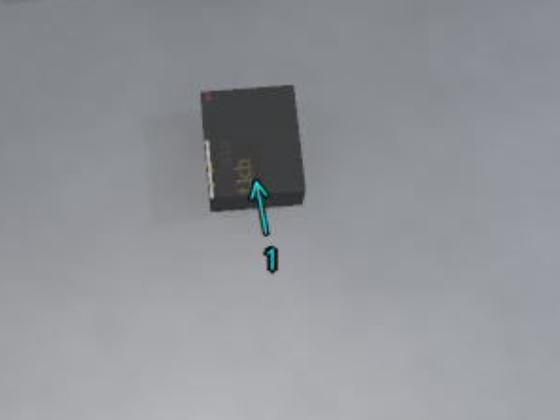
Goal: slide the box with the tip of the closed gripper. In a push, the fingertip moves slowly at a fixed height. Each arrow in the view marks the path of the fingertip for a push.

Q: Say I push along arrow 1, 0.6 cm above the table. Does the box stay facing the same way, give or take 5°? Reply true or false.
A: true
